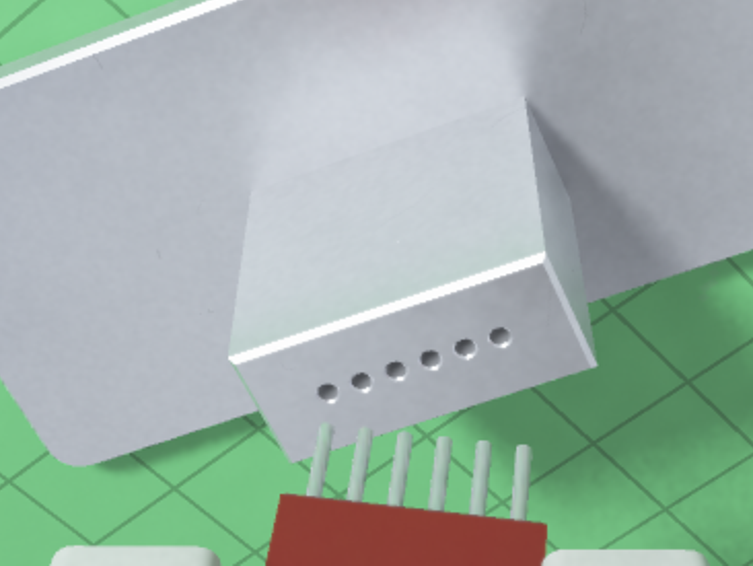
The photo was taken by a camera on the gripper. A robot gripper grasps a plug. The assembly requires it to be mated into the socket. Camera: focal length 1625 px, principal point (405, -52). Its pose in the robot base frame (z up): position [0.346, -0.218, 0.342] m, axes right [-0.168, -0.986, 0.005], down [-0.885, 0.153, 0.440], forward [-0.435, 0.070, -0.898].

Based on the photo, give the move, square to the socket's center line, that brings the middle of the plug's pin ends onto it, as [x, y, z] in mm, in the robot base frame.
[-0.3, 0.7, 0.0]
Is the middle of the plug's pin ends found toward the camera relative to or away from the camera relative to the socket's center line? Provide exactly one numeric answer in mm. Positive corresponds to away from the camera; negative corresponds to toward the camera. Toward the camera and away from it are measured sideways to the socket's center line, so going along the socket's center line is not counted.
-0.4
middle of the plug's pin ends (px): (425, 438)
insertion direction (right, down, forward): [0.00, -0.44, 0.90]
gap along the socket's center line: 7.4 mm
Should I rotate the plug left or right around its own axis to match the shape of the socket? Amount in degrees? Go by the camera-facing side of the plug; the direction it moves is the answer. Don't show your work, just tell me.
left, 23.1°
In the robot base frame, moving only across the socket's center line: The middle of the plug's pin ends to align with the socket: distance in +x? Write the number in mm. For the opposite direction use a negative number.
-0.3
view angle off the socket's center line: 40.5°
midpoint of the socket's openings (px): (413, 365)
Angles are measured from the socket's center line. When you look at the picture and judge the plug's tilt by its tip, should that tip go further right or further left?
The tip should go further left.
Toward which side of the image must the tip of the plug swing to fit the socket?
Left
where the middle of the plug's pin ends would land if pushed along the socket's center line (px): (423, 361)
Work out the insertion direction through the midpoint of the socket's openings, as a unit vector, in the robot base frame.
[0.00, 0.00, -1.00]
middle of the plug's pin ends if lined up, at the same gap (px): (414, 443)
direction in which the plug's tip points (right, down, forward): [0.13, -0.61, 0.79]
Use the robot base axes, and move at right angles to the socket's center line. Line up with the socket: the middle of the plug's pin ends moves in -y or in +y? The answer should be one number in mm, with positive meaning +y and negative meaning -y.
+0.7
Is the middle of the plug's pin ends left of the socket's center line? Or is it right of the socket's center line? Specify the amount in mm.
right, 0.7 mm
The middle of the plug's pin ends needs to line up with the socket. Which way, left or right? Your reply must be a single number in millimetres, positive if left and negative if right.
+0.7
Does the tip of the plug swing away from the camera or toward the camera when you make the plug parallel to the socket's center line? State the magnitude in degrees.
away, 11.4°
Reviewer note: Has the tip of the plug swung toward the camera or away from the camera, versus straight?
The tip has swung 11.4° toward the camera.
